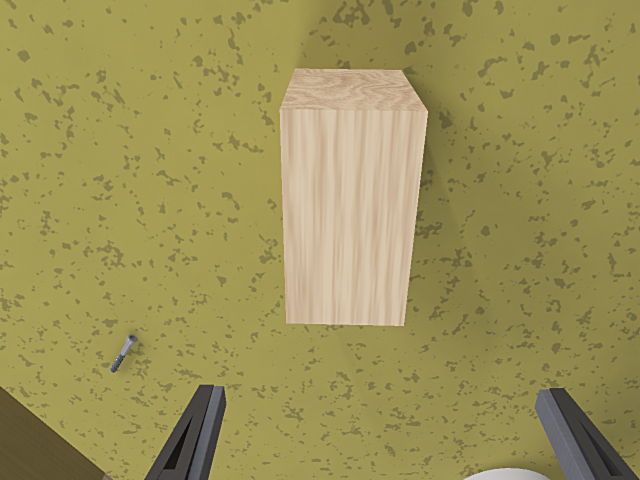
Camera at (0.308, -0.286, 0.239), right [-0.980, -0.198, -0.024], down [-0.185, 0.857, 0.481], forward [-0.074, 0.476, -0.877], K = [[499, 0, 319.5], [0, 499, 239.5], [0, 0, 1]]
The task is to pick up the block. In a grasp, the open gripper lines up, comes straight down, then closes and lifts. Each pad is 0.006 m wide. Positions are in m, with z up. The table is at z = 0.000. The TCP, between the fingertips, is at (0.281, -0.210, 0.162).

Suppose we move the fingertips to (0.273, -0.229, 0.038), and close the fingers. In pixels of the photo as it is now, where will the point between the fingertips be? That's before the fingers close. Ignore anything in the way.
(384, 140)

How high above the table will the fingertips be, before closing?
0.038 m

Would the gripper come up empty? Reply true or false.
true

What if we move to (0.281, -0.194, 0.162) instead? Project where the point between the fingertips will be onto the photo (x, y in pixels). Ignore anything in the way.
(361, 444)
